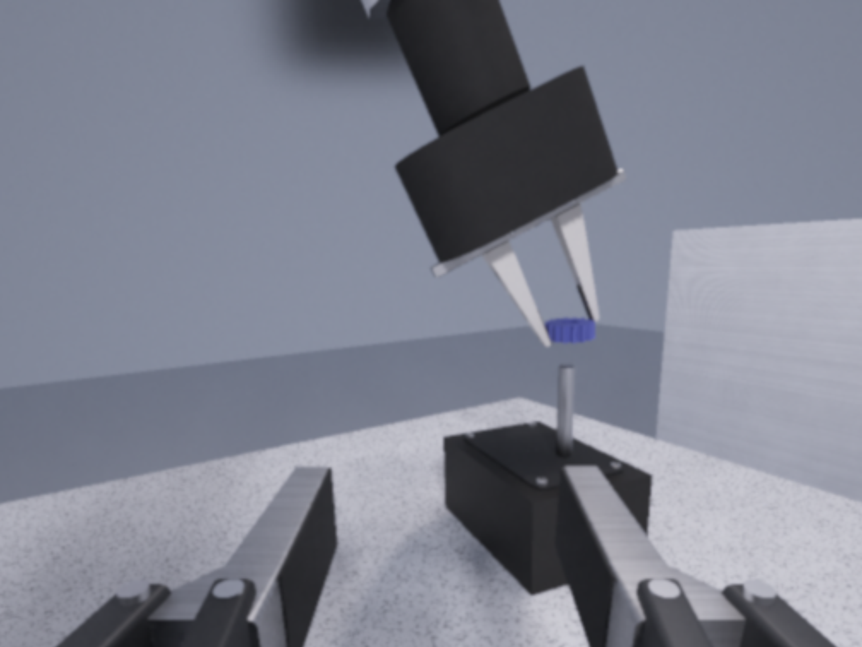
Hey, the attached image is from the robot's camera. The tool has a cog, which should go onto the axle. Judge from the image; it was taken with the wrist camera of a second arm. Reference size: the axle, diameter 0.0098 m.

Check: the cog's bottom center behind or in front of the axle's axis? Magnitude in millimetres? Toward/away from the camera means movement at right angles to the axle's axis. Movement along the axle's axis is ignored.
Hard to tell from this view: somewhere between 14.0 mm in front and 7.0 mm behind. A closer look or another angle would help.

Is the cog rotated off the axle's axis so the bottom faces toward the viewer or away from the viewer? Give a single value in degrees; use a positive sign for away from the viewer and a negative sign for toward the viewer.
4

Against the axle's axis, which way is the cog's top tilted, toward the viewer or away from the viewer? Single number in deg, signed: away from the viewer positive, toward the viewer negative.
-4

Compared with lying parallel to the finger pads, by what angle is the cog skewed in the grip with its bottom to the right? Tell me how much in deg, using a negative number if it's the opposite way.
-22

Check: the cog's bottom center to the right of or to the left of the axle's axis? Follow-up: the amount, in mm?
1.1 mm right

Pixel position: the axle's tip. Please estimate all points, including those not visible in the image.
(566, 364)

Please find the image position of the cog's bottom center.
(569, 337)

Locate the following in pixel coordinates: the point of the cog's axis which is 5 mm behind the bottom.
(569, 329)

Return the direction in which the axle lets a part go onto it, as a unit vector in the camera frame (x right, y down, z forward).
[0.03, 0.96, 0.27]

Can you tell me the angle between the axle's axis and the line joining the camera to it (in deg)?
79

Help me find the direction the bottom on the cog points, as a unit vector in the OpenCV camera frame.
[0.06, 0.94, 0.33]

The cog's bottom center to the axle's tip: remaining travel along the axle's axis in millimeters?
15.6 mm

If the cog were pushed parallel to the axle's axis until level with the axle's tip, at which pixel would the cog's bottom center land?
(568, 364)

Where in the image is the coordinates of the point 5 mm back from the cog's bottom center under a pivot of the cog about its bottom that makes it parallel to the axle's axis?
(569, 329)
